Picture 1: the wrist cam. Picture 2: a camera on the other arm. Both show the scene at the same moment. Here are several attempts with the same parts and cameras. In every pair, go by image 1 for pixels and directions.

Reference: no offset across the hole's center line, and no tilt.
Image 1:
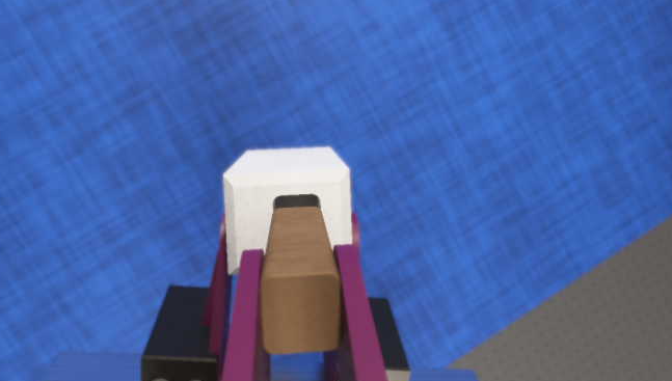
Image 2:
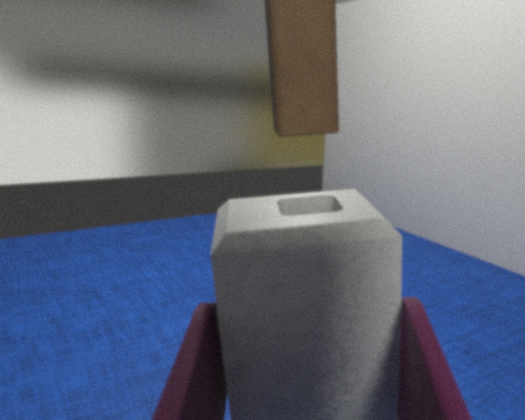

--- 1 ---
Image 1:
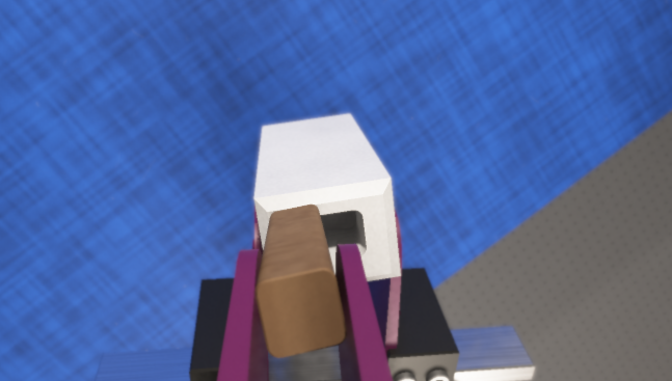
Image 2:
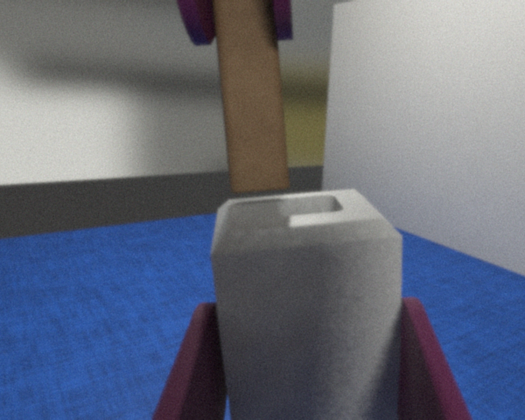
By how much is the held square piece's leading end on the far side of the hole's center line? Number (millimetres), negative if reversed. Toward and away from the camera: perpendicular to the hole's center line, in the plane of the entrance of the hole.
-4

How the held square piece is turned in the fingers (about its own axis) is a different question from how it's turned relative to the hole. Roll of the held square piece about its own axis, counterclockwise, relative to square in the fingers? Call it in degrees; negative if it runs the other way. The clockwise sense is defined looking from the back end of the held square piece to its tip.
9

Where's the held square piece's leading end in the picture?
[297, 231]

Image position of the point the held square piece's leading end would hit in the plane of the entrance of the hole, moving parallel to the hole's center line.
[297, 226]

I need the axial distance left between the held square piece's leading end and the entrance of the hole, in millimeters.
2

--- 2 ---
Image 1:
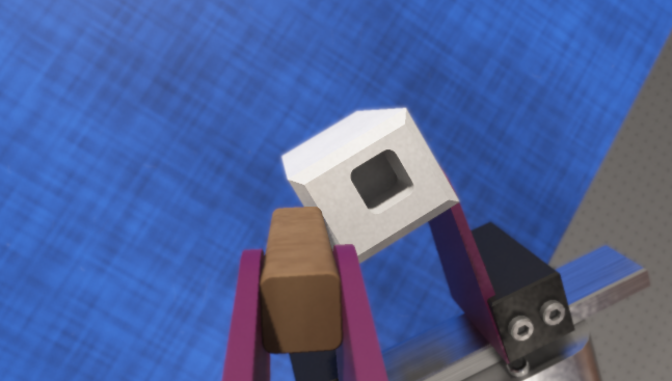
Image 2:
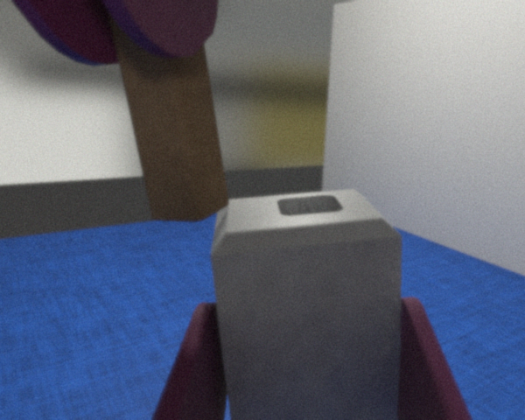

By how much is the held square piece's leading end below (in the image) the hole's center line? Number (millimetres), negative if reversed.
9

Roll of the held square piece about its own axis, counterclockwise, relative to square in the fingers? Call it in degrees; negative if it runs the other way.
0

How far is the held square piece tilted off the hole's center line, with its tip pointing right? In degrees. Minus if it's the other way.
2

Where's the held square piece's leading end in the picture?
[297, 231]

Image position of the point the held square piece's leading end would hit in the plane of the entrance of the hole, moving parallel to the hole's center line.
[297, 231]

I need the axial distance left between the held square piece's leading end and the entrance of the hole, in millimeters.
0
